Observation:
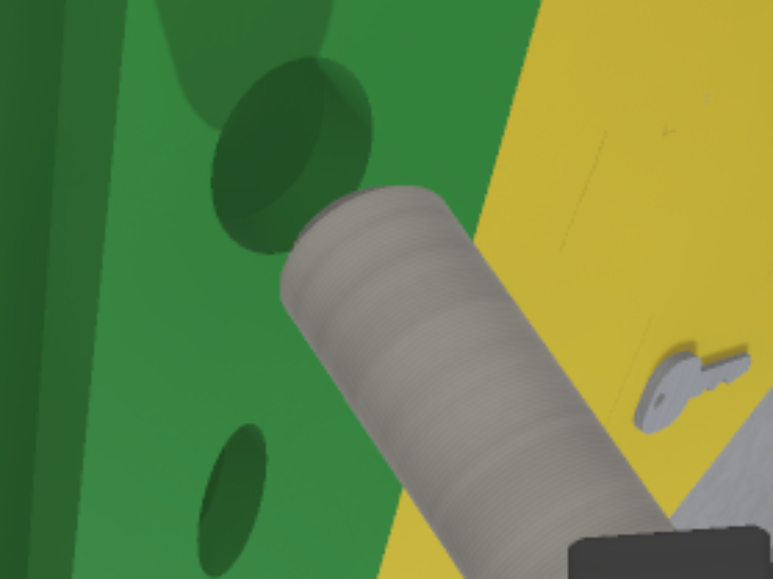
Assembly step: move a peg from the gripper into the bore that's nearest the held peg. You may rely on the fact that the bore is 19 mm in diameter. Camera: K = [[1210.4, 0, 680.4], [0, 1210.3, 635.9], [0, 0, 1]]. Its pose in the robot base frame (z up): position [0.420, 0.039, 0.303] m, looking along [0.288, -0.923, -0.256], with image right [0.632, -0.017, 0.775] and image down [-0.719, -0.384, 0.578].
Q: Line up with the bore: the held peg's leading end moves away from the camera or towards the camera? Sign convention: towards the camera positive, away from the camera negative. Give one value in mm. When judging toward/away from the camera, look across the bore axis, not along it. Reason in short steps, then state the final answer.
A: Tip at (356, 241), bore at (296, 160)
Gap along the axis ≈ 11.8 mm
Pushed straight in, it lands at (265, 177)
Its miss has a component of 17.3 px towards the camera
Scale that way ≈ 7.92 px/mm
Offset = 17.3 / 7.92 = 2.2 mm
Answer: -2.2
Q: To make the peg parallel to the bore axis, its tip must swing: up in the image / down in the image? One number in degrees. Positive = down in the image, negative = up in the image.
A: +19
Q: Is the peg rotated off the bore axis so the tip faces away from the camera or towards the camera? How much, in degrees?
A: towards, 1 deg
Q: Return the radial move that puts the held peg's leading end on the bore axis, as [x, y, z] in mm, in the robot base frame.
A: [3.6, -0.7, 0.0]
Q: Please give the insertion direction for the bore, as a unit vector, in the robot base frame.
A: [0.00, 0.00, -1.00]
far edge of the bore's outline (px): (351, 200)
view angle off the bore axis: 49 deg
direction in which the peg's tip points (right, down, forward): [-0.56, -0.81, 0.18]
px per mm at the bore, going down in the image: 10.9
